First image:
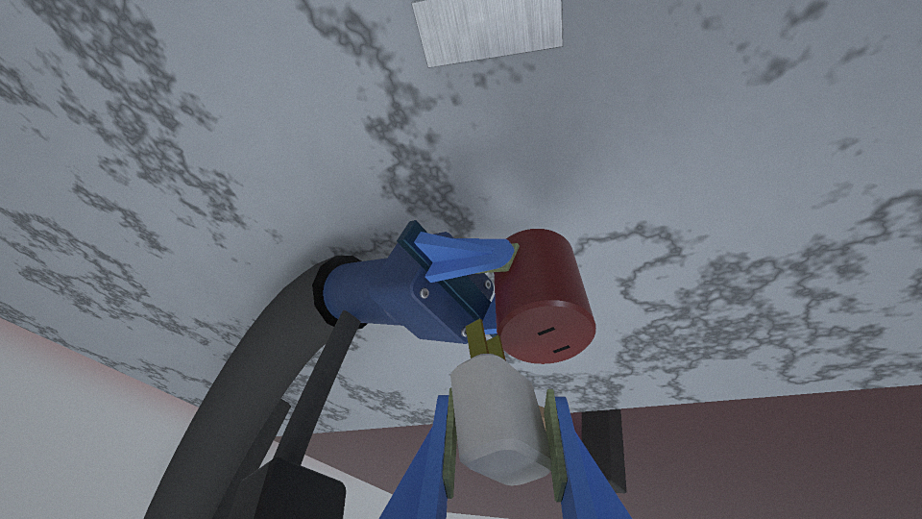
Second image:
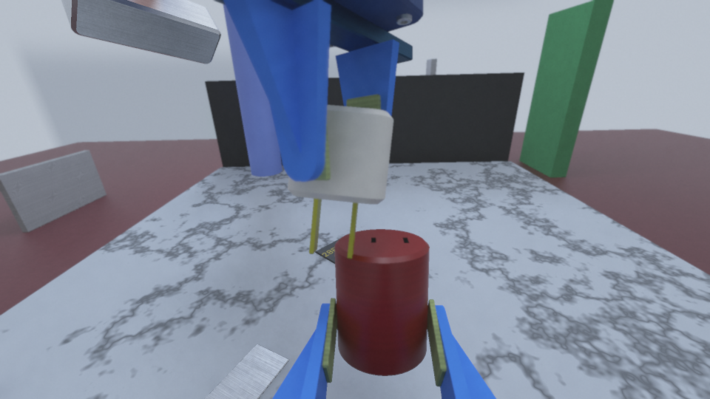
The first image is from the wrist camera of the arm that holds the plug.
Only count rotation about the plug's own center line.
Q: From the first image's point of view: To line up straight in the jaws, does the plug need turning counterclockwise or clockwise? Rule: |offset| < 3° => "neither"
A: clockwise
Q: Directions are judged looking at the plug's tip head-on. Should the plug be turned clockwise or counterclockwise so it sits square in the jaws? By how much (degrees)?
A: 31° counterclockwise
